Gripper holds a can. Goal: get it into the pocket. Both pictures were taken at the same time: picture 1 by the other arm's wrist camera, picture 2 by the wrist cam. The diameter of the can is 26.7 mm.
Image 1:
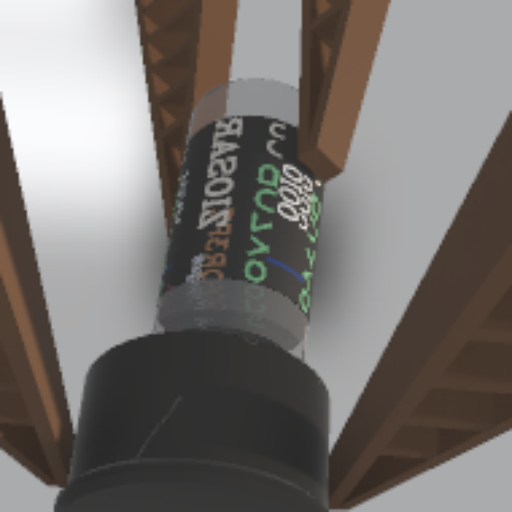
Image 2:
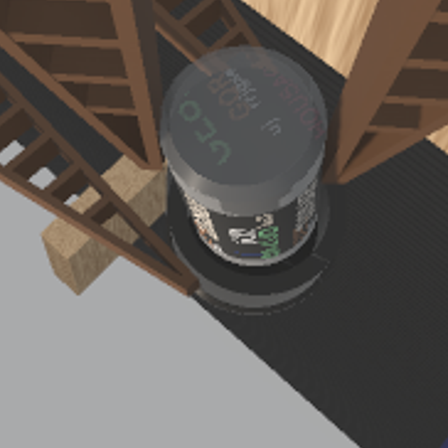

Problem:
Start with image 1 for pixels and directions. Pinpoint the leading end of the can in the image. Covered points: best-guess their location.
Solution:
(225, 360)

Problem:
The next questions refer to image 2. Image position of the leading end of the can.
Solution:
(254, 206)

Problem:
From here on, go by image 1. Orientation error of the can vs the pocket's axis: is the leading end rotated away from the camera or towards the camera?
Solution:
away

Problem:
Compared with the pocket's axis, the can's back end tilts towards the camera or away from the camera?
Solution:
towards

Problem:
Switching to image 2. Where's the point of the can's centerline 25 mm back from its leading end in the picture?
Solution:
(249, 169)

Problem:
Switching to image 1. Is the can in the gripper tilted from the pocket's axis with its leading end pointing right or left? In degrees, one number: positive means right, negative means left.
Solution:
-3

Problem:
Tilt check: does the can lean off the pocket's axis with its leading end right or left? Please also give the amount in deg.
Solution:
3 degrees left

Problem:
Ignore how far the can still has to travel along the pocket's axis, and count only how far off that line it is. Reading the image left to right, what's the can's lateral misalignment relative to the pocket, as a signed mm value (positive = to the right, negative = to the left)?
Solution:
+2.7 mm

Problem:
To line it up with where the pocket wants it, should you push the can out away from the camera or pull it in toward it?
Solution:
Pull in

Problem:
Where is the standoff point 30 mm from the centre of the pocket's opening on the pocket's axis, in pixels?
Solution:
(219, 258)

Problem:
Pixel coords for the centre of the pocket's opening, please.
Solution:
(206, 402)

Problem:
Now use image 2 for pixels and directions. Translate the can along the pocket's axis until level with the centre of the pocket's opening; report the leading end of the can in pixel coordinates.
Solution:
(252, 216)

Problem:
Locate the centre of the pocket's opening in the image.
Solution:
(257, 205)

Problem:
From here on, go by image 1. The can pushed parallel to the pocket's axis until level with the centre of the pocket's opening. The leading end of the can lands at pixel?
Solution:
(221, 407)

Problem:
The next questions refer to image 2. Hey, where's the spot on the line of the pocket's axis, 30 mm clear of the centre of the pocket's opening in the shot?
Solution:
(267, 166)

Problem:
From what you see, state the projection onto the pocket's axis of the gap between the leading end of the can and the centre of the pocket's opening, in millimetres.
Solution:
9.3

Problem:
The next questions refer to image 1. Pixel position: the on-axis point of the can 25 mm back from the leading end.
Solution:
(243, 238)
